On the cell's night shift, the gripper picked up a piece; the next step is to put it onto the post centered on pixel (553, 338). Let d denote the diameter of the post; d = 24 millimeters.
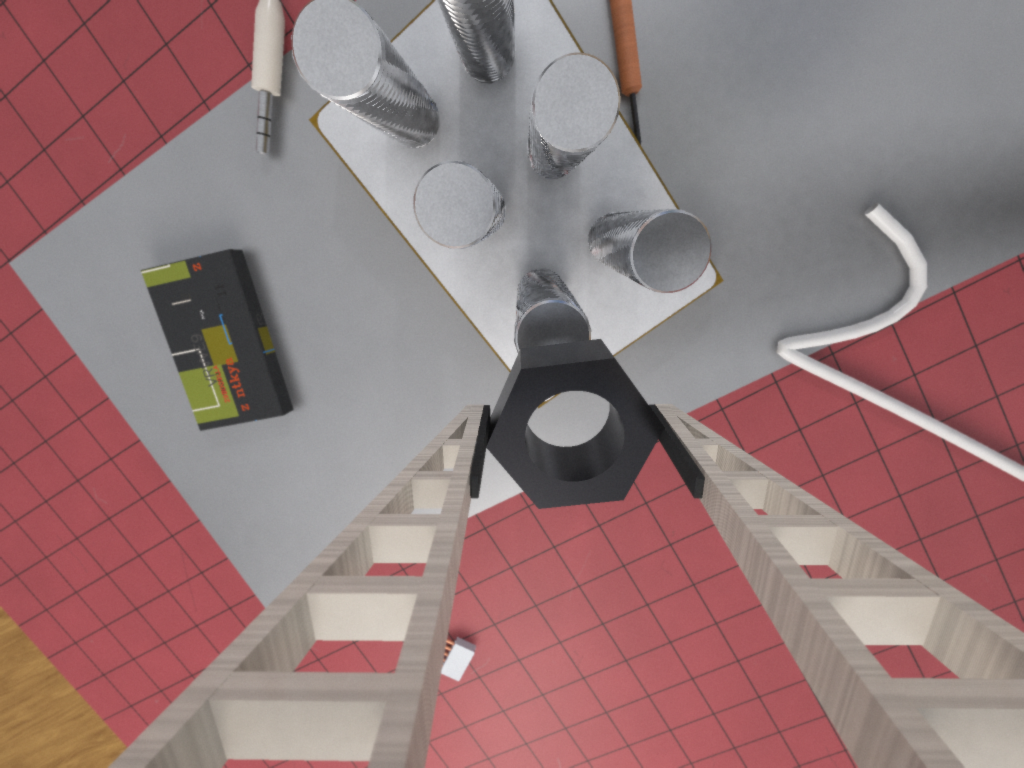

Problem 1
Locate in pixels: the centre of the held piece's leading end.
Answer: (566, 407)

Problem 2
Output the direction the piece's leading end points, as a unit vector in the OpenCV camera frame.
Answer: [0.01, -0.31, 0.95]

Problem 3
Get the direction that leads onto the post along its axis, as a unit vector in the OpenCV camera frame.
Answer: [0.02, -0.33, 0.95]

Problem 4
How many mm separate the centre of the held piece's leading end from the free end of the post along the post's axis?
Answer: Can't tell exactly from nearly end-on: probably 0 to 16 mm. A side view would settle it.

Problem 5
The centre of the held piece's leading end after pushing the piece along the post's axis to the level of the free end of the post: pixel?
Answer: (562, 392)

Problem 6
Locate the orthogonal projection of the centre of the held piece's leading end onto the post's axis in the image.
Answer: (556, 349)

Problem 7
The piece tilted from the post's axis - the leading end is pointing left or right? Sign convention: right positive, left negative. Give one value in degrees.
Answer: 0

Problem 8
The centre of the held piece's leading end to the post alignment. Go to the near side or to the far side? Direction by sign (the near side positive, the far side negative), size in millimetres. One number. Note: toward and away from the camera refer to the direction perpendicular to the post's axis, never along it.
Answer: +18

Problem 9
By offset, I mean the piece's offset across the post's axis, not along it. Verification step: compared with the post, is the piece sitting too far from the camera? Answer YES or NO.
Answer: YES
